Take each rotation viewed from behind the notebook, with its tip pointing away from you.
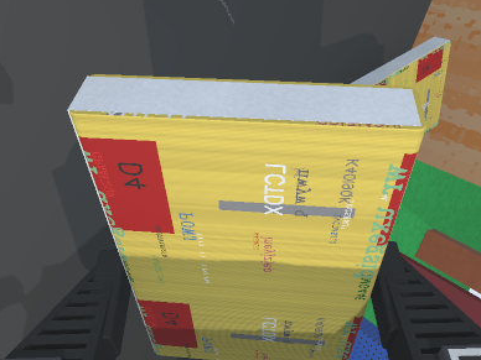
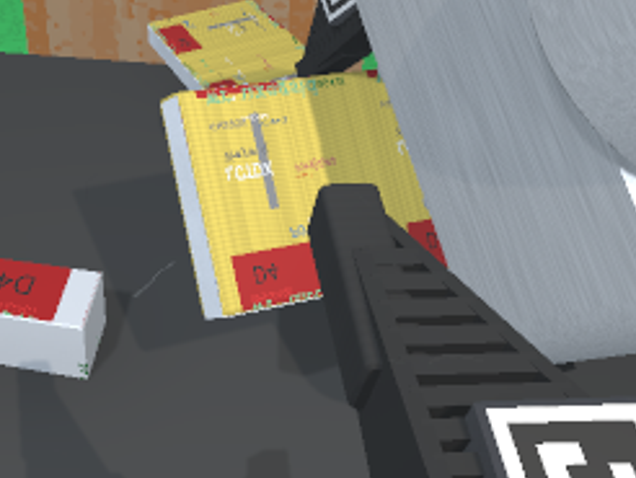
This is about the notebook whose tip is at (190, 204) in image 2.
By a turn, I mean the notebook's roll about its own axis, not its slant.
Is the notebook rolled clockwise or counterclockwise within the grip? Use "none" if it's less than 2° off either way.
counterclockwise
